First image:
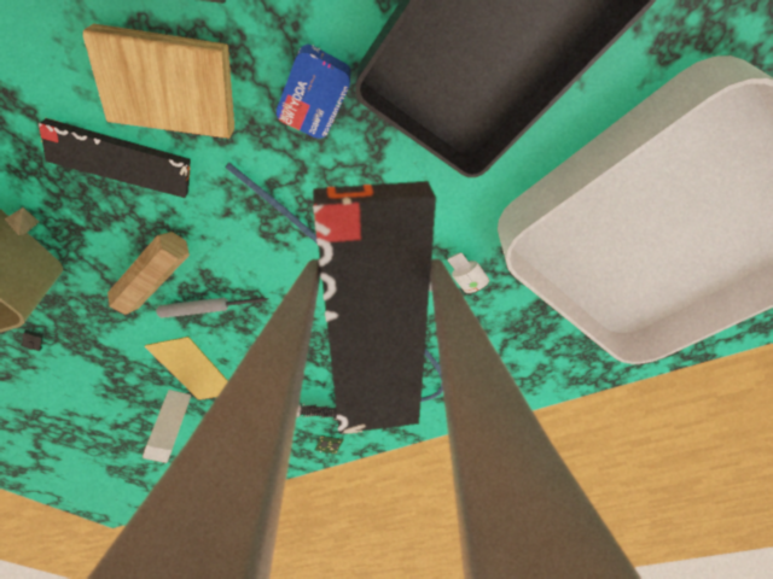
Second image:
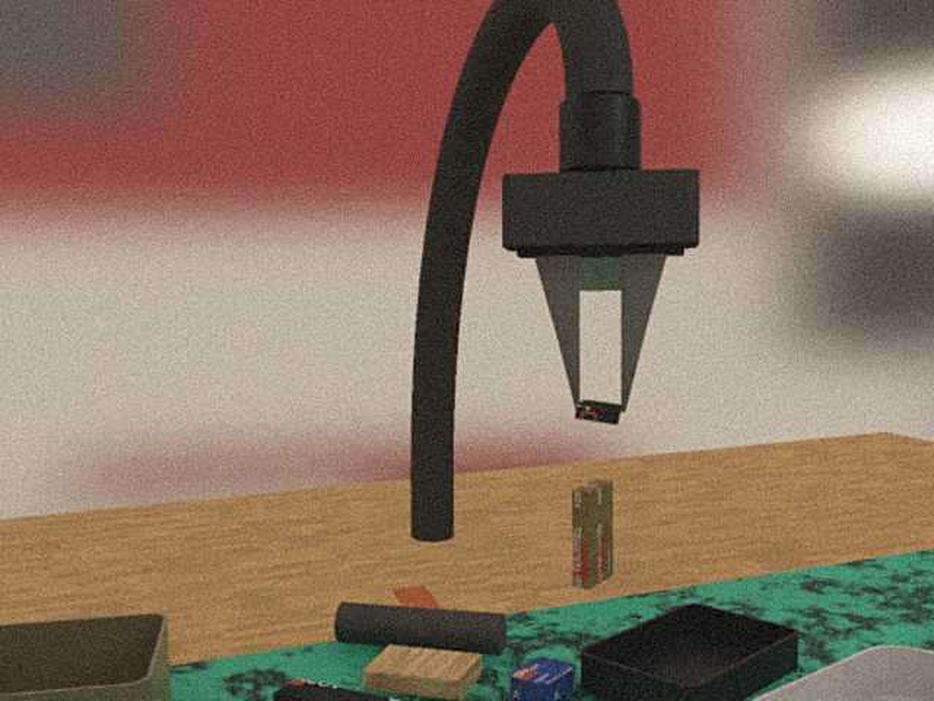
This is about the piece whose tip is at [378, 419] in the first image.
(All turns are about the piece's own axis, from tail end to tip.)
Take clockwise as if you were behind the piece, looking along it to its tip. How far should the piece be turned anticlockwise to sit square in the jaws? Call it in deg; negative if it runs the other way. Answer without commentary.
-8.3
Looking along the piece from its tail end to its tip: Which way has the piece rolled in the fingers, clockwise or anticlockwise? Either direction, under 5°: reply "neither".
Anticlockwise
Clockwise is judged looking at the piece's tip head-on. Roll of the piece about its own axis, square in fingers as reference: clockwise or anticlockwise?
Clockwise
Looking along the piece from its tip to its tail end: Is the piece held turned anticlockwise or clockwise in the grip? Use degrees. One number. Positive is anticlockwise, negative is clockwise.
-8.3
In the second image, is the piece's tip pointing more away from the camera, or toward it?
Toward
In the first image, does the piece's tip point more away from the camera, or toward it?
Away
